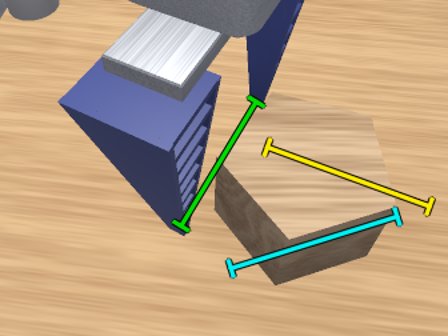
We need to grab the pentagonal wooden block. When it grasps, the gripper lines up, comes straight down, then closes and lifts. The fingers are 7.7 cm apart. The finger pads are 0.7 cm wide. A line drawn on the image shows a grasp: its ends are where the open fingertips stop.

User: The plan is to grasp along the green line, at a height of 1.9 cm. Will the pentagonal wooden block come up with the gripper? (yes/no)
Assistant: no
